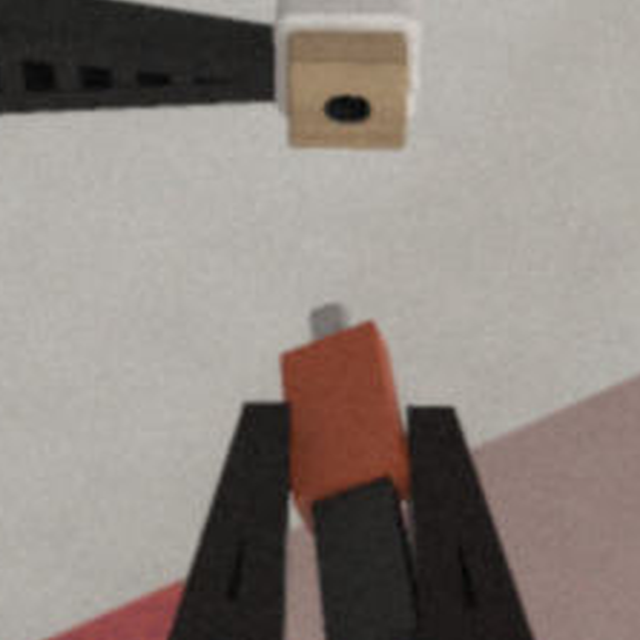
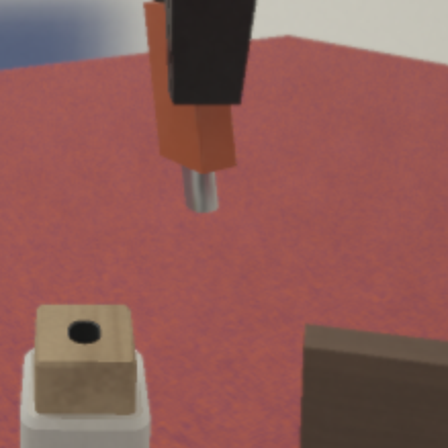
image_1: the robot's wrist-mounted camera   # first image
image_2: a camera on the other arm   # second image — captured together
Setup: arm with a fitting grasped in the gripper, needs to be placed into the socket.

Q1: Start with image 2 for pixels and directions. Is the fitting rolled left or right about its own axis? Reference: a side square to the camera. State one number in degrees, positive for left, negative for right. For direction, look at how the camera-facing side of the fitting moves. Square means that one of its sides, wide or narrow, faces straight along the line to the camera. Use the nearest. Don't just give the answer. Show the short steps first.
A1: Across its tip, its midline runs from [190, 209] to [213, 203]
Square to the camera, that would run from [188, 207] to [215, 205]
So it's rolled about 28° right
Answer: -28

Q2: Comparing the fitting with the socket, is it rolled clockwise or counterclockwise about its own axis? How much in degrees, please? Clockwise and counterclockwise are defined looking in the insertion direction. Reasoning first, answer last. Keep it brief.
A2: Across its tip, its midline runs from [190, 209] to [213, 203]
Matched to the socket, that would run from [188, 208] to [215, 205]
So it's rolled about 22° counterclockwise
Answer: Counterclockwise, 22°

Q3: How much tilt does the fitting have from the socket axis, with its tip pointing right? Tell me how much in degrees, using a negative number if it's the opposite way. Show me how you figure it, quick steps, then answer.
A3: Tip at [201, 206]
10 mm back along its center line: [192, 112]
If it were straight, that would be at [205, 114]
The difference has a component of 12.8 px left
At about 10.06 px/mm, that's 12.8 / 10.06 = 1.3 mm
Its back end leans asin(1.3 / 10) = 7° that way, so its tip points right
Answer: 7

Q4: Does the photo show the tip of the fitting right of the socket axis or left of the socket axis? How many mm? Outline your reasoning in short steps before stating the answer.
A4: Tip at [201, 206], socket at [84, 331]
Gap along the axis ≈ 15.5 mm
Pushed straight in, it lands at [196, 341]
Its miss has a component of 112.8 px right
Scale that way ≈ 9.34 px/mm
Offset = 112.8 / 9.34 = 12.1 mm
Answer: Right, 12.1 mm

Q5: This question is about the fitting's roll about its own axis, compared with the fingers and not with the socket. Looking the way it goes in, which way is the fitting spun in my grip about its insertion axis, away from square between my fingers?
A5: Counterclockwise

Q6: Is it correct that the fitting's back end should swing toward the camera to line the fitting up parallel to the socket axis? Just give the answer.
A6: Yes

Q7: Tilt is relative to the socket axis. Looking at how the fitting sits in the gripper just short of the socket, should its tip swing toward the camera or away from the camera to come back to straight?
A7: Its tip should swing 5° away from the camera.
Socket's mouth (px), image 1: [347, 109]
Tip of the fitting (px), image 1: [328, 315]
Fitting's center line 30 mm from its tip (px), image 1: [369, 595]
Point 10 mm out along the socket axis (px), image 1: [348, 177]
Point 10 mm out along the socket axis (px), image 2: [84, 247]
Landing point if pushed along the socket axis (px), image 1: [329, 201]
